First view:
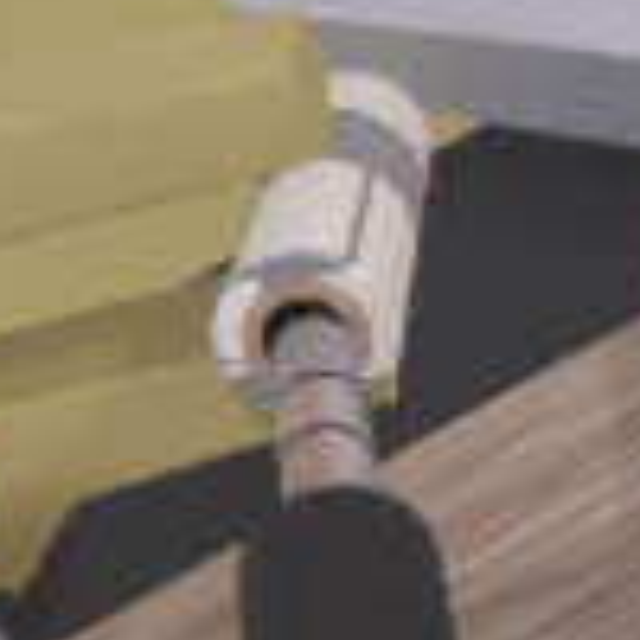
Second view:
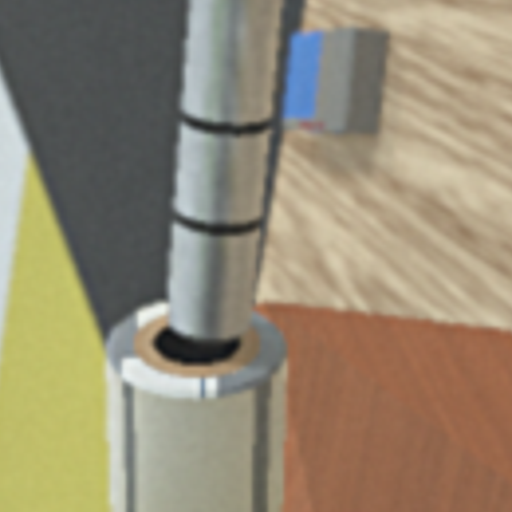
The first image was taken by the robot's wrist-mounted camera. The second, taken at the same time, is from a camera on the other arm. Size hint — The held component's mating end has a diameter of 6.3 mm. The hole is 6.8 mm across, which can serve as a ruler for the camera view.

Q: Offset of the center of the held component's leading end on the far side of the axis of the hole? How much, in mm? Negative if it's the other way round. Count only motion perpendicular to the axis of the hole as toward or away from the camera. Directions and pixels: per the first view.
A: 0

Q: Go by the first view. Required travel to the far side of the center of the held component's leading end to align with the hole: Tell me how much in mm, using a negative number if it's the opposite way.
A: 0

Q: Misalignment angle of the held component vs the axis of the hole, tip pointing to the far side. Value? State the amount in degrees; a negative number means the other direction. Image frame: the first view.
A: 0

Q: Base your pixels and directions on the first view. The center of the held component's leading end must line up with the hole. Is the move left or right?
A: Left

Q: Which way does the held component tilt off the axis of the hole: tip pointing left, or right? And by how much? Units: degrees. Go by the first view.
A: 9° left
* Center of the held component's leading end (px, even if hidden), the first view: (315, 351)
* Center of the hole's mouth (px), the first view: (306, 338)
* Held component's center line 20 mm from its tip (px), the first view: (330, 490)
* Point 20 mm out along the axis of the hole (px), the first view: (275, 467)
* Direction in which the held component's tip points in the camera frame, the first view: [-0.05, -0.42, 0.91]
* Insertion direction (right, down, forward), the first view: [0.10, -0.39, 0.92]
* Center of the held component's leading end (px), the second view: (208, 332)
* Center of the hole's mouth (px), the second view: (196, 343)
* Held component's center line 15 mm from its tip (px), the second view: (223, 143)
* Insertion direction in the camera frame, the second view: [0.00, 0.90, 0.44]
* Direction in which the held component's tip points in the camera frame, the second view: [-0.07, 0.94, 0.32]
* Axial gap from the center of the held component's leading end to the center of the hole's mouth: 1 mm
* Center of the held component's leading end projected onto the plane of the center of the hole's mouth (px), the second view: (208, 339)
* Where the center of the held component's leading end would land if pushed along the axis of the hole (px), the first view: (316, 347)

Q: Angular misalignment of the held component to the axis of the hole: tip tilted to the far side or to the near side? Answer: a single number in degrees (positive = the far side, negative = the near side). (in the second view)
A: -8

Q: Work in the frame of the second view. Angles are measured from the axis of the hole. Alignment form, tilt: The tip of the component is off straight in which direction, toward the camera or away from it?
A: The tip is off straight by 8° toward the camera.
